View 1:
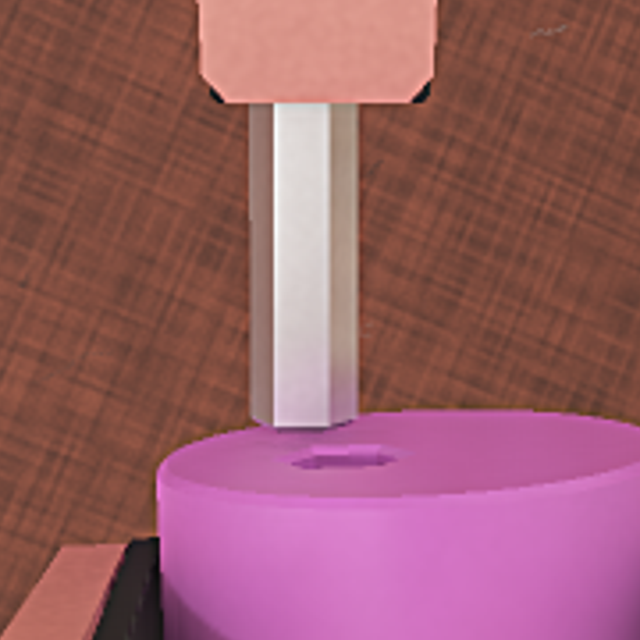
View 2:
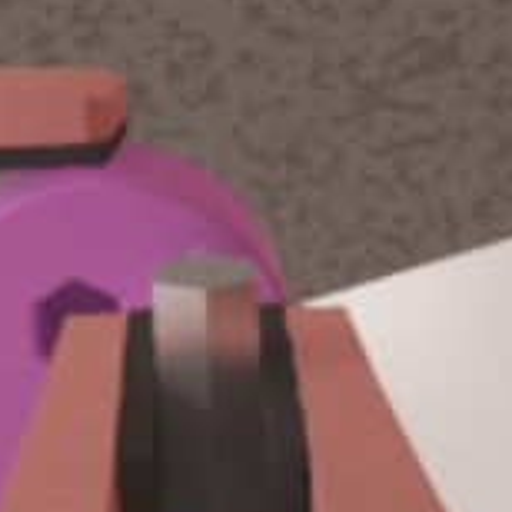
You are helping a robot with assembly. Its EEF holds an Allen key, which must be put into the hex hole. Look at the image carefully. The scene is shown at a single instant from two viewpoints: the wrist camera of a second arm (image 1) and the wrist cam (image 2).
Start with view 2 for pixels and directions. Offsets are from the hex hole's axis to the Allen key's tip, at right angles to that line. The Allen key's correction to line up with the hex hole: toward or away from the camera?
Away

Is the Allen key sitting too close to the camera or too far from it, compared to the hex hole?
Too close

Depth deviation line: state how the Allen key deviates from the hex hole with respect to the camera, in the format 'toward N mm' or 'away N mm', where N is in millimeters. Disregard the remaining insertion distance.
toward 3.1 mm

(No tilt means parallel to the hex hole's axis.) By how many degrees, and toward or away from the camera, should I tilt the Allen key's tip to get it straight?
2.8 degrees, away from the camera.

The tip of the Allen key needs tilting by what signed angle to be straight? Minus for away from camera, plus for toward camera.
-2.8°

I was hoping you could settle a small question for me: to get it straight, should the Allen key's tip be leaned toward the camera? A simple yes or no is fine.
No

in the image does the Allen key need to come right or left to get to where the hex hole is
left
